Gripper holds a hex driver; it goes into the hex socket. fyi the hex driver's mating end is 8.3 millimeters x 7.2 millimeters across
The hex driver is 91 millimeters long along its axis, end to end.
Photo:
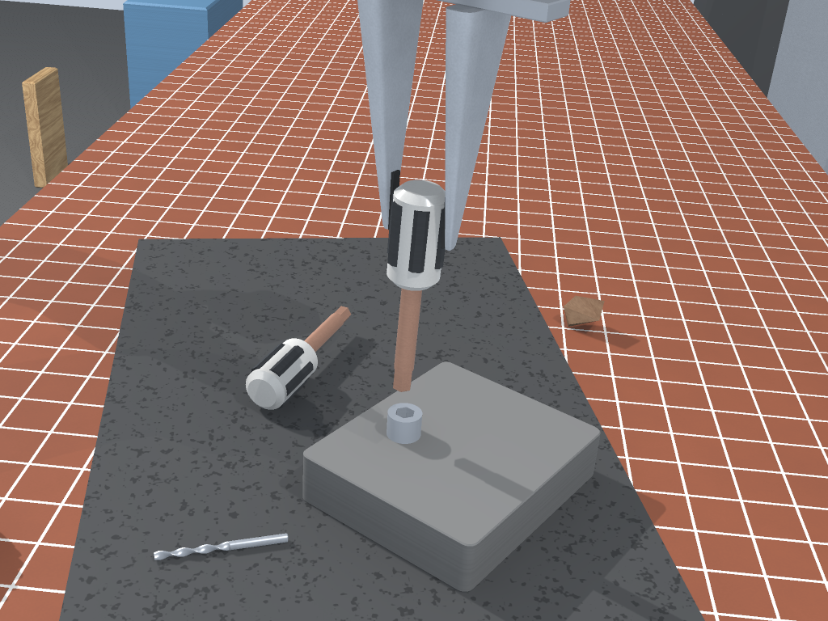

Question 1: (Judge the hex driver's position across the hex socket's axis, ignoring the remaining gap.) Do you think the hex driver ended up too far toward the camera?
No
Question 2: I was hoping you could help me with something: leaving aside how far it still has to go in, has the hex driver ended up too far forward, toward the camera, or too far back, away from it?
back
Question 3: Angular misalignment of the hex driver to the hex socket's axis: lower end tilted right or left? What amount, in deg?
Left, 2°
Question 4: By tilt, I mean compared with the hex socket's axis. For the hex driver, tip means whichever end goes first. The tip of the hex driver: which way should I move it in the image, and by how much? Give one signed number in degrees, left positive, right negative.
-2°
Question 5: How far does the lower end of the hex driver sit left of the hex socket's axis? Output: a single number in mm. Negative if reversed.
2.1
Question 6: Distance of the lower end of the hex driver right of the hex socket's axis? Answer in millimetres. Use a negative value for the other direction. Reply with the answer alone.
-2.1
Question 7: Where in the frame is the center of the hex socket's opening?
(405, 412)
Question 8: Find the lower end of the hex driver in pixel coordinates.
(401, 387)
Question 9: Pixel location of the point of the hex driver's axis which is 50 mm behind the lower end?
(412, 283)
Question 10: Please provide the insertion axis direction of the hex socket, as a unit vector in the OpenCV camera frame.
[-0.06, 0.88, 0.47]
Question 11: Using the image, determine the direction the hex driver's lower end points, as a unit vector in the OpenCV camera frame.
[-0.09, 0.87, 0.49]
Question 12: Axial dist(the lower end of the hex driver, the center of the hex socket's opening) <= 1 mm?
No
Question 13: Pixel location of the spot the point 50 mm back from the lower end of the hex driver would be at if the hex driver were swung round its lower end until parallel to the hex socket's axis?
(408, 282)
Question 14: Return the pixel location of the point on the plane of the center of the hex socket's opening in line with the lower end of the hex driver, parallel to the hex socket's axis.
(400, 410)
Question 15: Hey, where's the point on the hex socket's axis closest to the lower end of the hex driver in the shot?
(406, 390)
